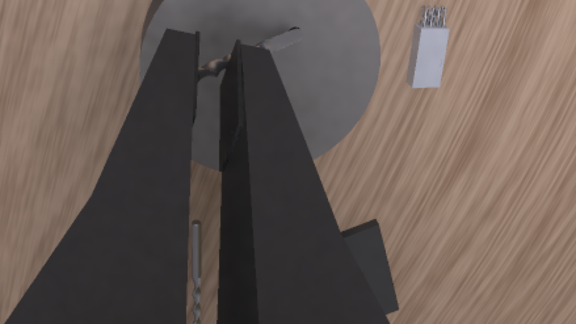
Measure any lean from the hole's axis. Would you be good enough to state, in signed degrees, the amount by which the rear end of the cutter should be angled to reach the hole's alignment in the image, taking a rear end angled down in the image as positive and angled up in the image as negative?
+9°
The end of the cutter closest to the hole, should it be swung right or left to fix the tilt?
It should be swung left.
